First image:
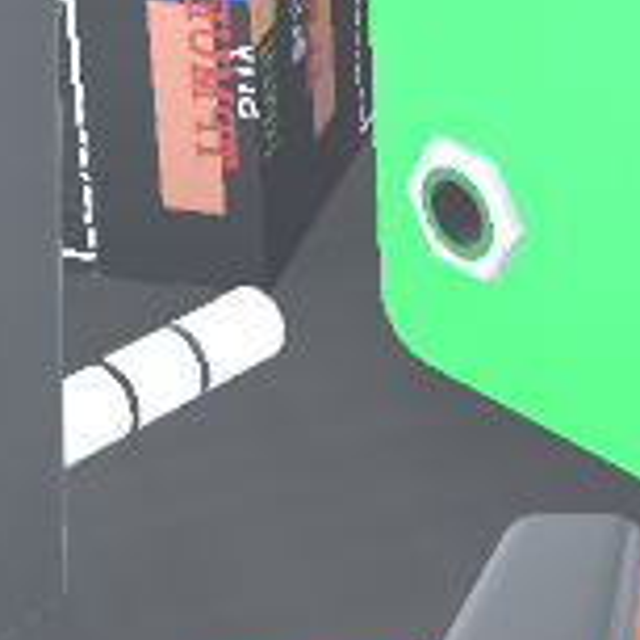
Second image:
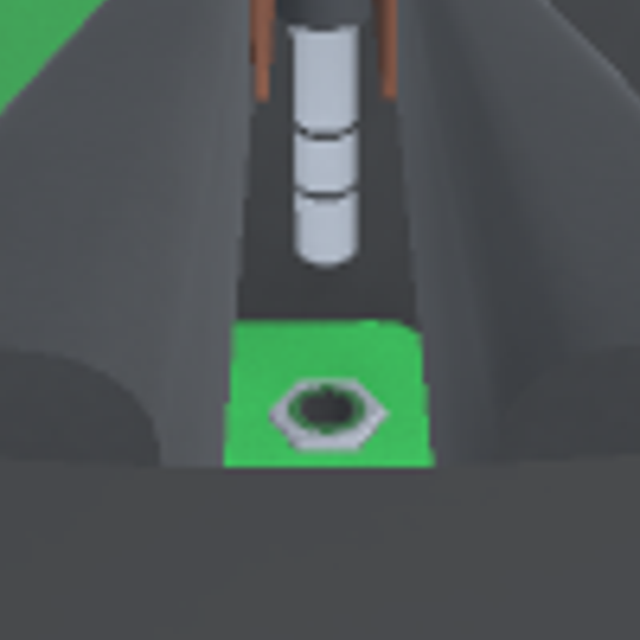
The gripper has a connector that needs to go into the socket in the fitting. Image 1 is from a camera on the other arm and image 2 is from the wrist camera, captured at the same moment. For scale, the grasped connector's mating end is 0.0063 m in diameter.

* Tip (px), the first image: [265, 316]

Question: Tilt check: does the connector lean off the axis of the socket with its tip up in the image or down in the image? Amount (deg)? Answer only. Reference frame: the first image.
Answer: 0°

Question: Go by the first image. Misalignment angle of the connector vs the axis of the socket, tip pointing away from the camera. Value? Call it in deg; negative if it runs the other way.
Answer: 0
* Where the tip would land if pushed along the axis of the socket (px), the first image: [457, 213]
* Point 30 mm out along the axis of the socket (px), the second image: [325, 200]
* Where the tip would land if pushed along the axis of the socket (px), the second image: [327, 409]
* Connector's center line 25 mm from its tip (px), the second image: [324, 54]
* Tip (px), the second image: [325, 253]
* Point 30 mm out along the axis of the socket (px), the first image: [202, 349]

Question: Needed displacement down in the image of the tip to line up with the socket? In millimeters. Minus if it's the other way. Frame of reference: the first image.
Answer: 0.0
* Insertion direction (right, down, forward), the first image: [0.66, -0.37, 0.66]
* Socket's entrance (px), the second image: [327, 409]
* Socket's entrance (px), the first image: [457, 213]
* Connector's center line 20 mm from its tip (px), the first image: [82, 414]
